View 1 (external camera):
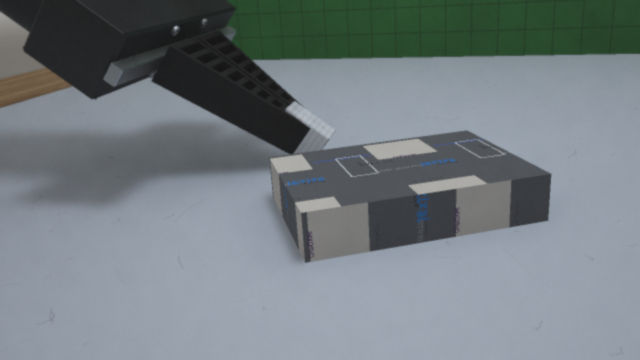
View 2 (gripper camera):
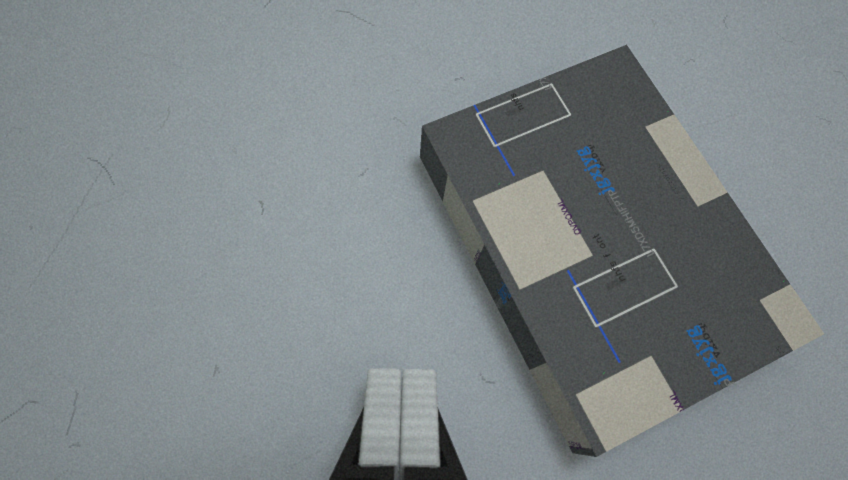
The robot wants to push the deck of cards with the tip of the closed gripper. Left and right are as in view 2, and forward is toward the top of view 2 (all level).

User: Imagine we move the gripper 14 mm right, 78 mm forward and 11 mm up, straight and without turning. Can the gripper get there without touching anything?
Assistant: No

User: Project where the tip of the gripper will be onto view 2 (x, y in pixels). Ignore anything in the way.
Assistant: [454, 104]
